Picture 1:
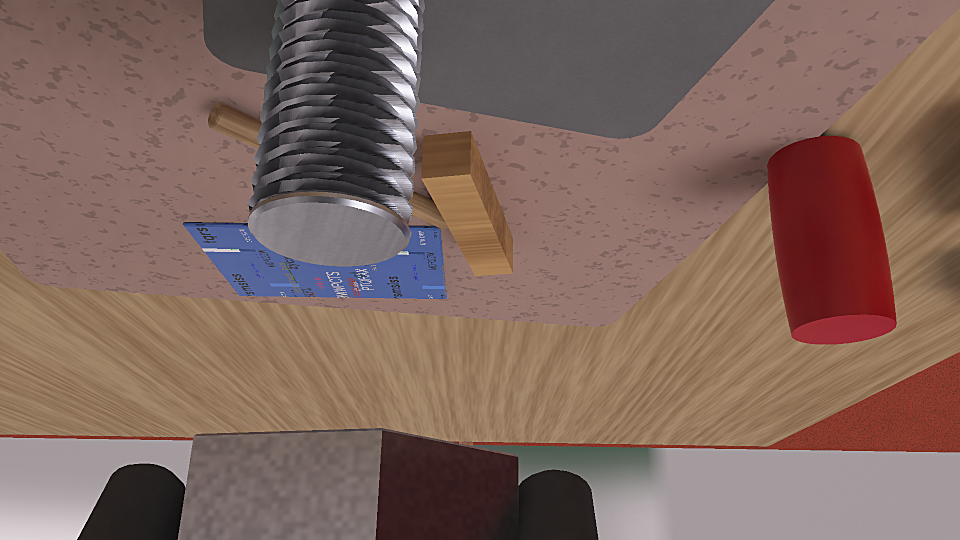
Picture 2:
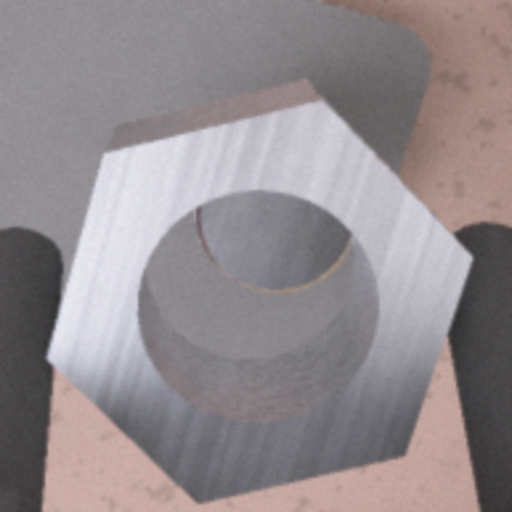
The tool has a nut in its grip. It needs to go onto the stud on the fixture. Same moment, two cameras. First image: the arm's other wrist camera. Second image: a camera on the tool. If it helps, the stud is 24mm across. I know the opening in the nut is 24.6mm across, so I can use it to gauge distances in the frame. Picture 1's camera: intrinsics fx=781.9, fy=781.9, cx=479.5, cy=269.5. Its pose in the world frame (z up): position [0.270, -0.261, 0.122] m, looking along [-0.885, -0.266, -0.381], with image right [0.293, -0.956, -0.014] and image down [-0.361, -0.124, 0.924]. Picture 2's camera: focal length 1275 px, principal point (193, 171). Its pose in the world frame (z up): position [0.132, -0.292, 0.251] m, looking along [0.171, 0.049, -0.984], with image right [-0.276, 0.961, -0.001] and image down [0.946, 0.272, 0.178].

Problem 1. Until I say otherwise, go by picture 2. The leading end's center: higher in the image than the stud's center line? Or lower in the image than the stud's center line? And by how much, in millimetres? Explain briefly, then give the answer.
Leading end at (249, 259), stud at (277, 215)
Gap along the axis ≈ 31.0 mm
Pushed straight on, it lands at (240, 205)
Its miss has a component of 10.5 px toward the top of the picture
Scale that way ≈ 6.9 px/mm
Offset = 10.5 / 6.9 = 1.5 mm
Final answer: 1.5 mm higher
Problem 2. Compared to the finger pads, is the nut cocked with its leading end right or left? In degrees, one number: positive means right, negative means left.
0
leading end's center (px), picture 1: (351, 458)
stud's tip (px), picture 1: (329, 237)
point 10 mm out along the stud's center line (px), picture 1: (323, 302)
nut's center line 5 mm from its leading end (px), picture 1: (348, 498)
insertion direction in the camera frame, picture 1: [0.01, -0.92, 0.38]
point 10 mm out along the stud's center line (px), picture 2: (282, 231)
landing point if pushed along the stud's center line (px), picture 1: (367, 242)
